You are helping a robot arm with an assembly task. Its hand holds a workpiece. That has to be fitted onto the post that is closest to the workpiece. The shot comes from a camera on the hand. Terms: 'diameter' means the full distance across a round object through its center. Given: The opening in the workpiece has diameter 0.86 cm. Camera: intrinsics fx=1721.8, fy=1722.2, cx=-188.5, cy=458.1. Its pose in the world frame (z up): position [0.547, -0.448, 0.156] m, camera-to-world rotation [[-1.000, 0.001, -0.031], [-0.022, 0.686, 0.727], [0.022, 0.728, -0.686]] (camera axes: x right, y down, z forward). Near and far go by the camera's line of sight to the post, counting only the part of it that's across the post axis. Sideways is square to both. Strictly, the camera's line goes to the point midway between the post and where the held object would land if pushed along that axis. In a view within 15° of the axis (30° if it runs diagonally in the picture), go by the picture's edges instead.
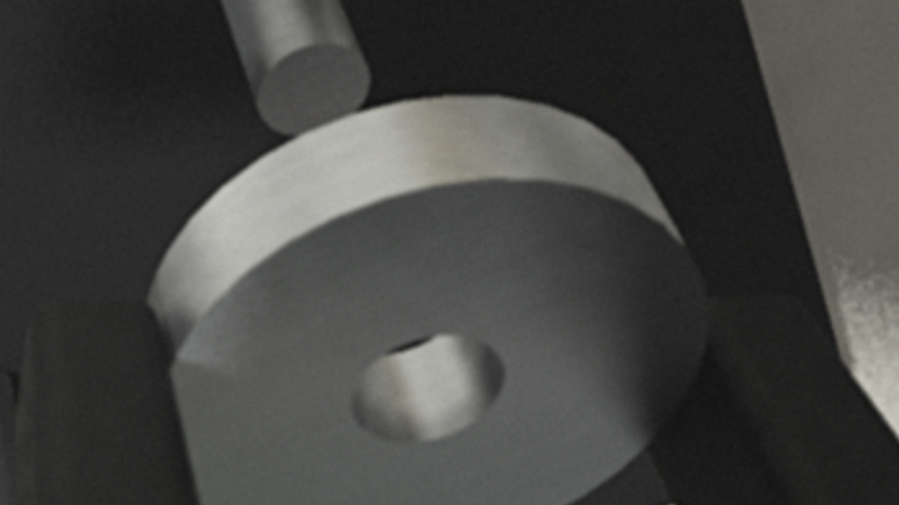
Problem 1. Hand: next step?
It's lined up and straight, so push it straight on.
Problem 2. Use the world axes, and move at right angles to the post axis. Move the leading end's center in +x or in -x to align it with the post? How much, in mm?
0 mm
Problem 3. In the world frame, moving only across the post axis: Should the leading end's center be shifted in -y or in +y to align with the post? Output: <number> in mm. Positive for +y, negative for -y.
0
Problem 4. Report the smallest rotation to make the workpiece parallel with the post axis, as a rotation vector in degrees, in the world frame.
[0, 0, 0]
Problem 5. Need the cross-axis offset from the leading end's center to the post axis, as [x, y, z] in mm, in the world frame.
[0.1, -0.1, 0.0]
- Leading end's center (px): [394, 304]
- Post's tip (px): [313, 90]
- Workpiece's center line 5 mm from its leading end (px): [416, 360]
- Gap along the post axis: 22 mm
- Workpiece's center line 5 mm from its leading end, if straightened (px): [416, 360]
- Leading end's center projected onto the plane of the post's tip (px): [313, 91]
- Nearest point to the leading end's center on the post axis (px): [393, 303]
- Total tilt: 0°
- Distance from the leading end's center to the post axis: 0 mm
